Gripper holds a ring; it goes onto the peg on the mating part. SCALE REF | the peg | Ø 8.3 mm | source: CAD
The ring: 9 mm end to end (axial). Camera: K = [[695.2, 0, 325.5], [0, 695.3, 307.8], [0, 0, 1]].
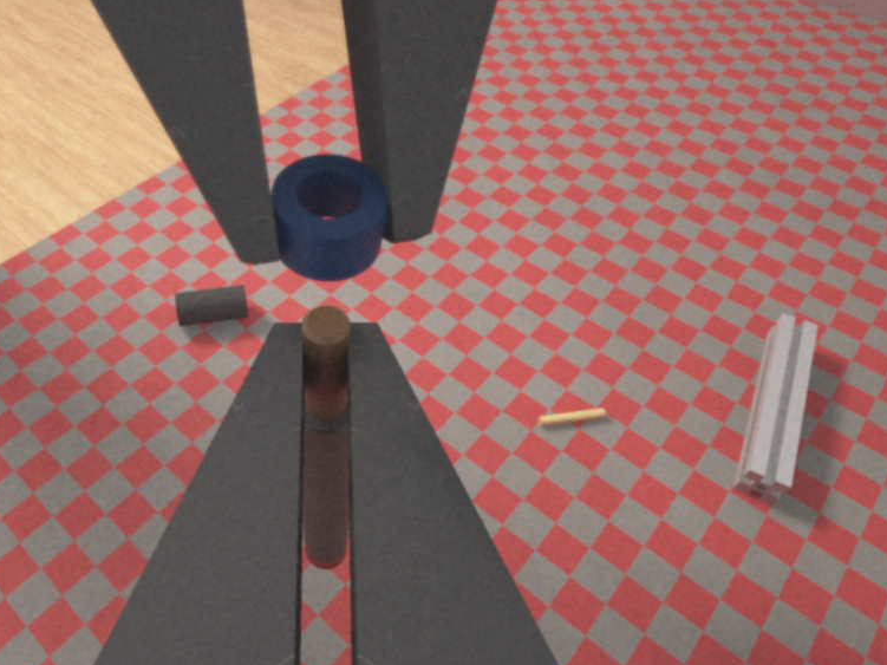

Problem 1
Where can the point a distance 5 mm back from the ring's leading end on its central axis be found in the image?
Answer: [328, 215]

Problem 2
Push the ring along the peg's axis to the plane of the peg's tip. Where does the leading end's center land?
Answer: [326, 327]

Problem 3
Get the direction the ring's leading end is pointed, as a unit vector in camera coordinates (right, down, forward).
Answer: [-0.04, 0.58, 0.81]

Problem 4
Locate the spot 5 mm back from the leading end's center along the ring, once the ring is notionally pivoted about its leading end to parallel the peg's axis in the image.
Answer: [327, 216]

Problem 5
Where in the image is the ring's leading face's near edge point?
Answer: [326, 283]

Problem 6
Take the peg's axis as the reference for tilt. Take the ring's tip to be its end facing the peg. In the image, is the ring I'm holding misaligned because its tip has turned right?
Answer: No

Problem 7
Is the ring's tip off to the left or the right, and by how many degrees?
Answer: The left, 2.4°

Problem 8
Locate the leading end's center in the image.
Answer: [326, 240]

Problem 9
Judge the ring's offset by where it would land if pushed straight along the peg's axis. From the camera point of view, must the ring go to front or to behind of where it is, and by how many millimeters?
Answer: To behind, 1 mm

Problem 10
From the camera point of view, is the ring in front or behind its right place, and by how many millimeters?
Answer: In front, 1 mm

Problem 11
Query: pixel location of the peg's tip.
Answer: [325, 321]

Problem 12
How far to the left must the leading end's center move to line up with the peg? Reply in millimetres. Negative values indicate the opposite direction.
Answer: 0

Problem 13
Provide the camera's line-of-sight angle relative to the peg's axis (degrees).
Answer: 33.9°
